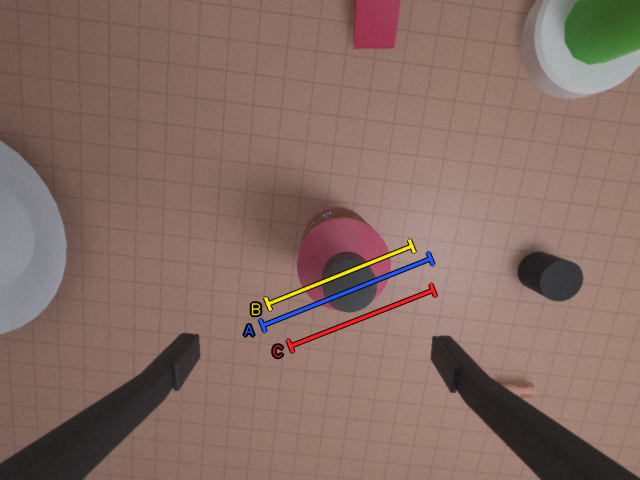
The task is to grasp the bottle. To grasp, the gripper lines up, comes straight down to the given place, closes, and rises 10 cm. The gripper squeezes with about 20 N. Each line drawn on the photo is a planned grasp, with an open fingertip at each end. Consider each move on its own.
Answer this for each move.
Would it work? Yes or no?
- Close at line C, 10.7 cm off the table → No
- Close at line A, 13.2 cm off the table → No
